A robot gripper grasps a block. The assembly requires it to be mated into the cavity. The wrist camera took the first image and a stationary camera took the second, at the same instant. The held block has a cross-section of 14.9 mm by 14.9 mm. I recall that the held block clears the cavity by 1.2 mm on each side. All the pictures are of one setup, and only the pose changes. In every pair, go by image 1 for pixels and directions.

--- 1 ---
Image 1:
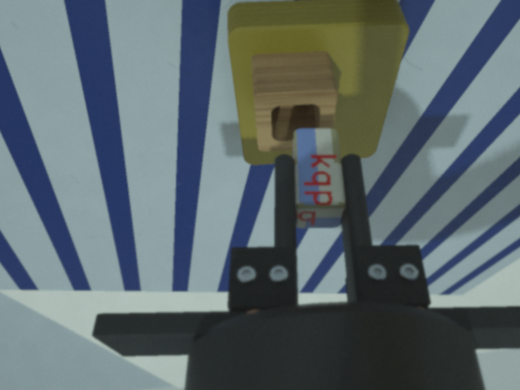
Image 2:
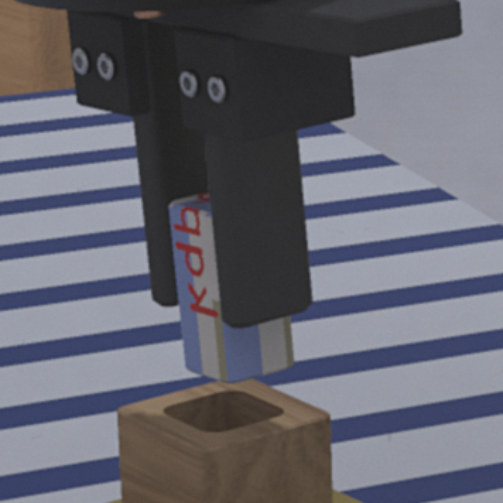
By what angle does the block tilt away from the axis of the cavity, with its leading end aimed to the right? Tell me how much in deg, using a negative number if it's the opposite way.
4

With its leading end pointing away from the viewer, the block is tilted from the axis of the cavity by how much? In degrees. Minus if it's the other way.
-1

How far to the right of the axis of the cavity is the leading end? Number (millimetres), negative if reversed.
5.7

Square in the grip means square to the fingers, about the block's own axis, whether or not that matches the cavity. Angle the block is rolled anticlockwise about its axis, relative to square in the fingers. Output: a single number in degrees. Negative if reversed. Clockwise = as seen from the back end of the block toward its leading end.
0
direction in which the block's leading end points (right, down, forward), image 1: [-0.02, -0.86, 0.51]
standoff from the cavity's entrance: 9.6 mm

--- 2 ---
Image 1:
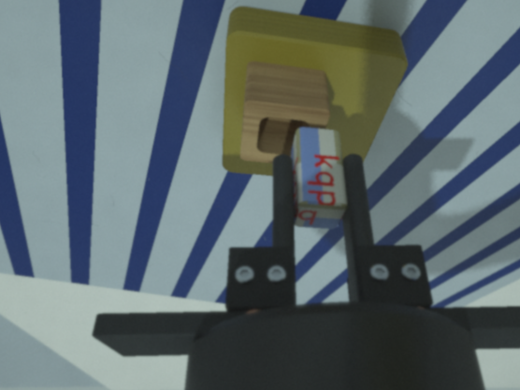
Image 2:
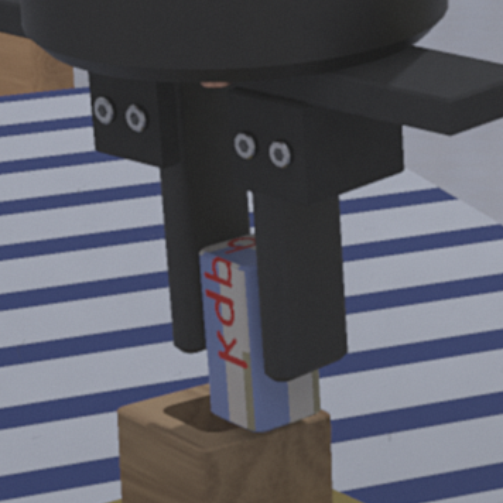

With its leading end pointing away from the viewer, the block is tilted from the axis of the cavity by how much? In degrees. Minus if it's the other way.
-3

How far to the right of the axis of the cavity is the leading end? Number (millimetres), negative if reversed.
11.0

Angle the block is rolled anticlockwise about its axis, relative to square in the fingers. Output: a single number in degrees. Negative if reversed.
-8
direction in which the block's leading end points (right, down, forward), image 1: [-0.02, -0.86, 0.51]
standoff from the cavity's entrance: 2.4 mm

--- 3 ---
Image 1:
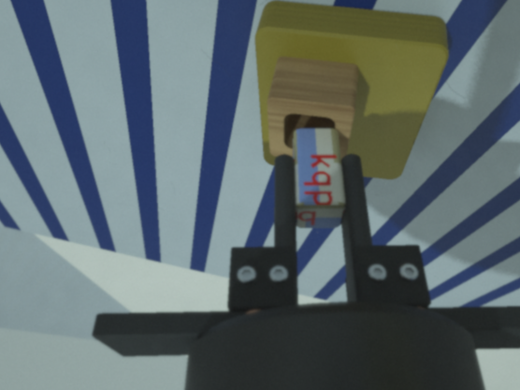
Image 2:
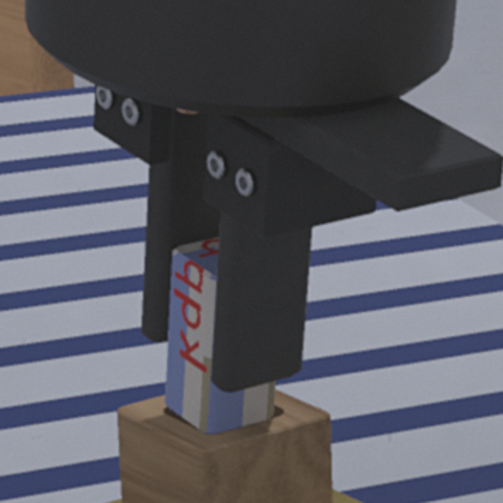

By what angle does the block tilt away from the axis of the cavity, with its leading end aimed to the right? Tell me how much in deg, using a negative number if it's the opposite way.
-9

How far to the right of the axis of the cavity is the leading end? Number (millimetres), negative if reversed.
2.5

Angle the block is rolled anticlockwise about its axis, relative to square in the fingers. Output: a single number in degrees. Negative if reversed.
0
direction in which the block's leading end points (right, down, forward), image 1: [-0.02, -0.86, 0.51]
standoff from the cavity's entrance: 1.2 mm

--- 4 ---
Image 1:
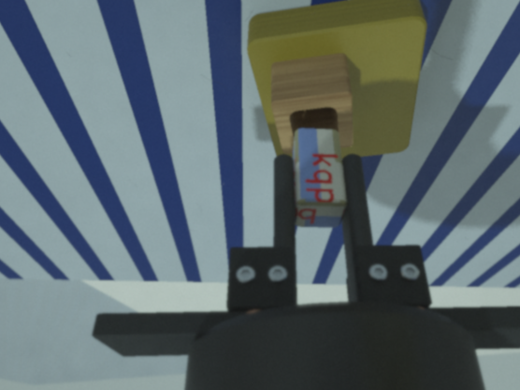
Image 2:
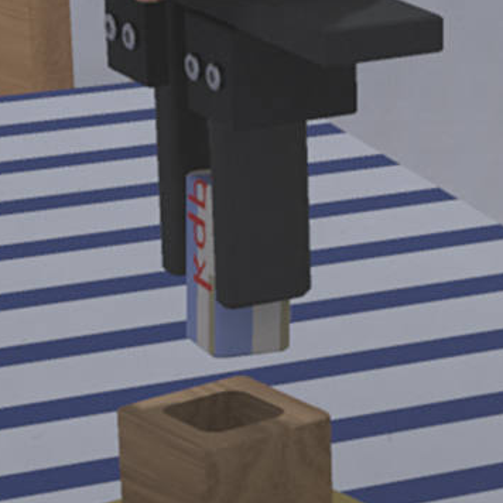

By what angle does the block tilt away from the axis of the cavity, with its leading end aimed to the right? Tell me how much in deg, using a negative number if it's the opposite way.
0

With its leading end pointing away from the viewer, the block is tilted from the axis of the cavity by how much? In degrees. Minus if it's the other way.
3

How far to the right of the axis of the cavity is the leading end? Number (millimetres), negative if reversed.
-0.3

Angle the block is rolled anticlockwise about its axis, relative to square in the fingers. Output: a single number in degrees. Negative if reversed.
-3
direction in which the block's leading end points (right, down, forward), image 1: [-0.02, -0.83, 0.55]
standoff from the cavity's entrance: 11.7 mm
